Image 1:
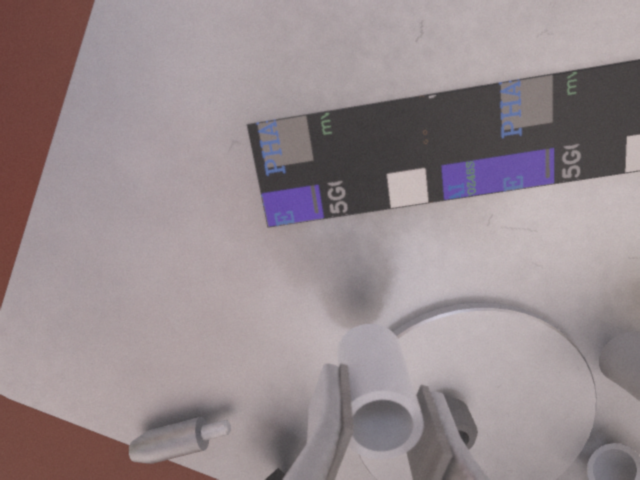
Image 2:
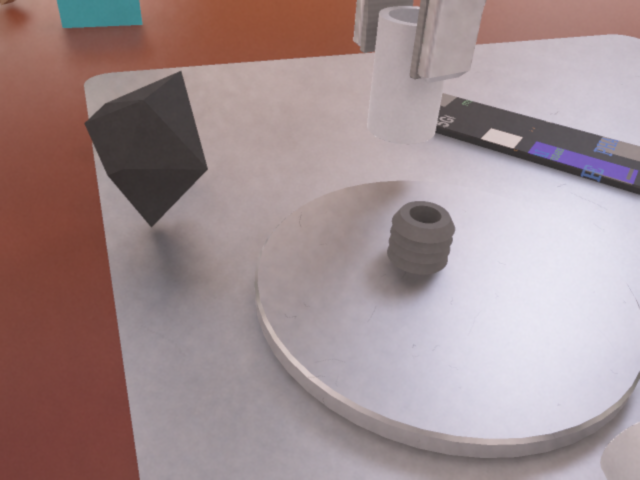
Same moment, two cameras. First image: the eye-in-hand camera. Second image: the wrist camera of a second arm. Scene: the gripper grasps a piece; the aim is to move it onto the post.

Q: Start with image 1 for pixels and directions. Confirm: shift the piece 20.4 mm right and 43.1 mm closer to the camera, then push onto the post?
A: No. That move goes the wrong way. Shift the piece 20.4 mm right and 43.1 mm farther from the camera. Then slide it straight on.
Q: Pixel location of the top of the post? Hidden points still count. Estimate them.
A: (458, 439)
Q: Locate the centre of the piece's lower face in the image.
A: (369, 352)
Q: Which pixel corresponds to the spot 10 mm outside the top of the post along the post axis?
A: (466, 462)
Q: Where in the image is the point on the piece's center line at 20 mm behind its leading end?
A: (375, 390)
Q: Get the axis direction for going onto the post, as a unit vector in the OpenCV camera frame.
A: [0.01, -0.30, 0.96]
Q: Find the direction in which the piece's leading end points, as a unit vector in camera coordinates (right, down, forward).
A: [0.01, -0.30, 0.96]
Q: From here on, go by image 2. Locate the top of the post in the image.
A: (425, 214)
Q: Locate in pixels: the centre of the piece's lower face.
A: (400, 129)
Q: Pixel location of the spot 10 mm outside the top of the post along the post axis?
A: (432, 178)
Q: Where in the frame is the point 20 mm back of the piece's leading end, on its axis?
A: (410, 66)
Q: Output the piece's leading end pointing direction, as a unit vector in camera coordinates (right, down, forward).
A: [-0.05, 0.81, 0.59]
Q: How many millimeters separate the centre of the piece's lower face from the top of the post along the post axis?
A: 0.1 mm
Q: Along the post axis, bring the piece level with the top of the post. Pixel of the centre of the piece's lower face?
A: (400, 129)
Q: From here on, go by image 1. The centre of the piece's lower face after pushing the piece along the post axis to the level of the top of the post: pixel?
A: (369, 352)
